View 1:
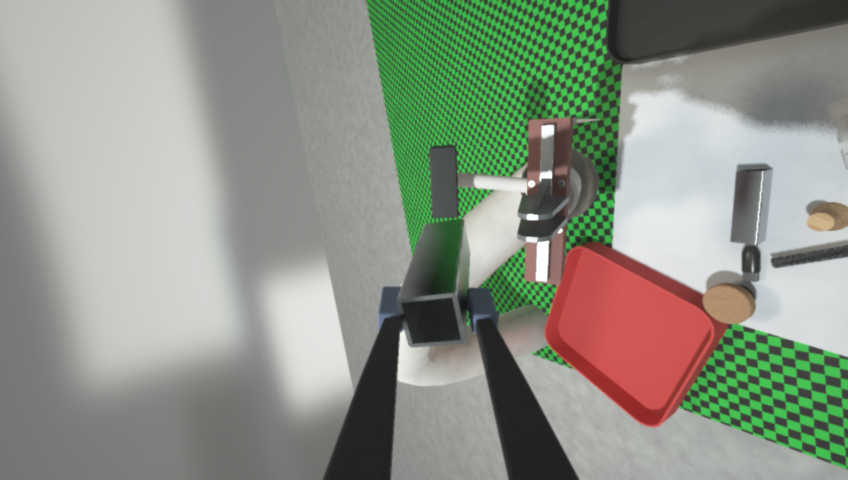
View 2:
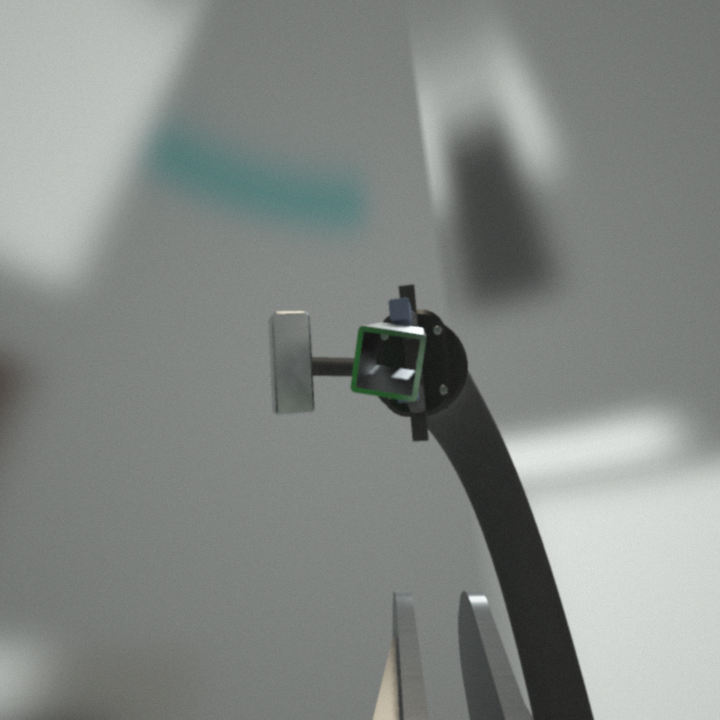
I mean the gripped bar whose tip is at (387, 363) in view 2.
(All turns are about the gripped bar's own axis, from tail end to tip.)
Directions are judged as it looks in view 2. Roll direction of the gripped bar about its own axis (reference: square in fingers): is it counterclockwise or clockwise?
clockwise
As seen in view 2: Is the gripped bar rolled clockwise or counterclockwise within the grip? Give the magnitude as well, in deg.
clockwise, 13.8°
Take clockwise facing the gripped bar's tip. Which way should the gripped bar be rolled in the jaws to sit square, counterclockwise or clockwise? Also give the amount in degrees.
counterclockwise, 13.8°
